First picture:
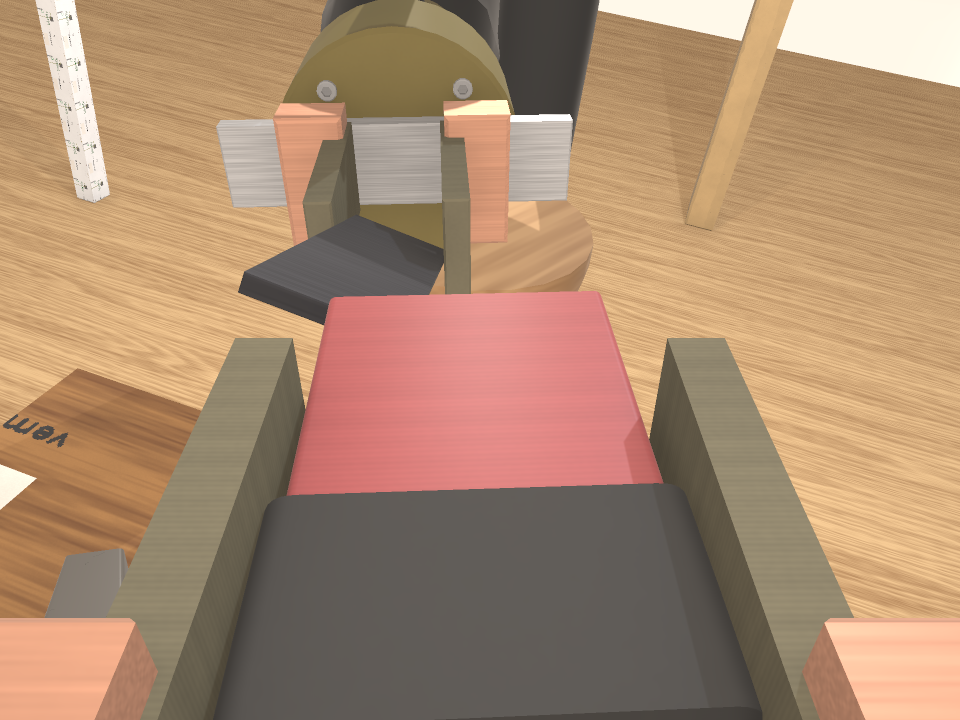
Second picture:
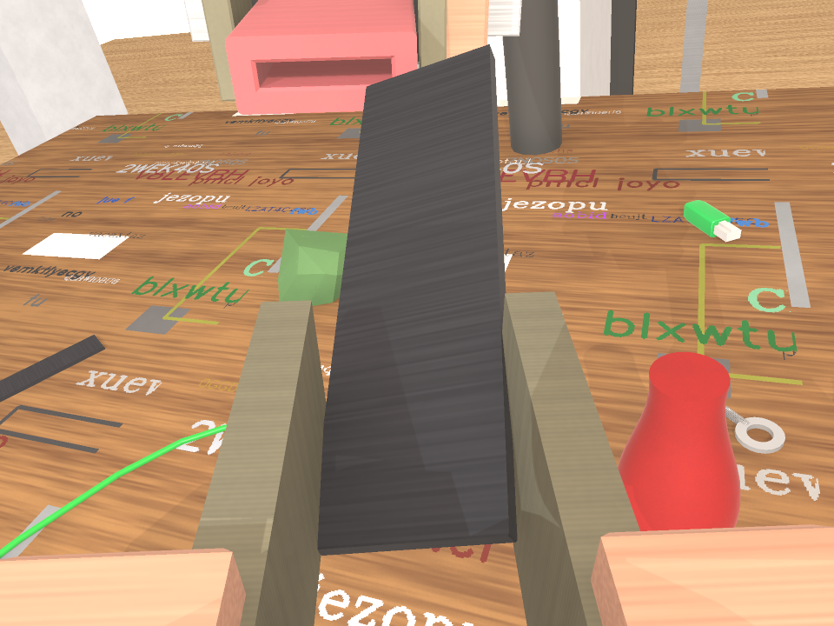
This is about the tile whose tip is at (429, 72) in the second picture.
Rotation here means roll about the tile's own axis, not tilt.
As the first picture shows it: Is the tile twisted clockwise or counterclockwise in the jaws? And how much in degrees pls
clockwise, 22 degrees

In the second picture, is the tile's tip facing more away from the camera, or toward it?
away

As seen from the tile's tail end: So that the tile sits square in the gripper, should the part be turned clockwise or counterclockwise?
clockwise

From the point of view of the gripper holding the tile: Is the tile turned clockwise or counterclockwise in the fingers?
counterclockwise
